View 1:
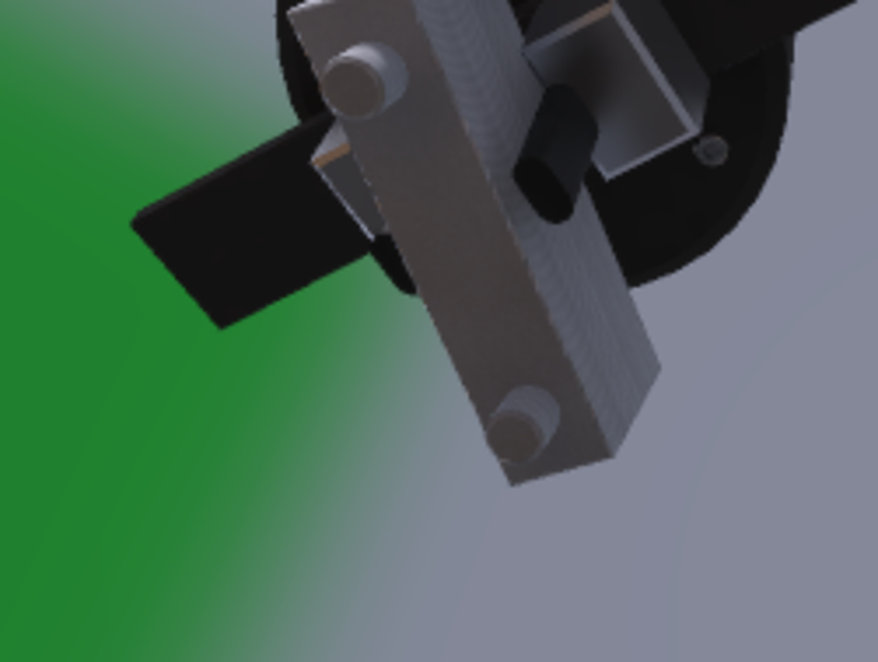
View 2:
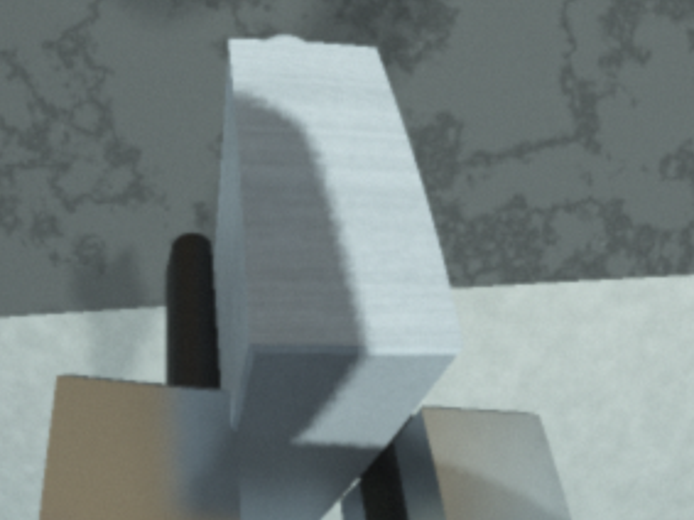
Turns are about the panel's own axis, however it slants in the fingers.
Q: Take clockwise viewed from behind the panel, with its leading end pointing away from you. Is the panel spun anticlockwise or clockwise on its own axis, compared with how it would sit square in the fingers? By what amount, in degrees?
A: 10° anticlockwise

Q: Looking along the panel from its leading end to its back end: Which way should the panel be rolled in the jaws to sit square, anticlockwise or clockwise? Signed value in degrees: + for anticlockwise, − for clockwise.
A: +10

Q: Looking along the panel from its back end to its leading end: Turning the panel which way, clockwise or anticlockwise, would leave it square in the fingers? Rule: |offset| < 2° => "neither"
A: clockwise

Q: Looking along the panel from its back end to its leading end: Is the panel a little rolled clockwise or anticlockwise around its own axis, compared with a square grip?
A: anticlockwise
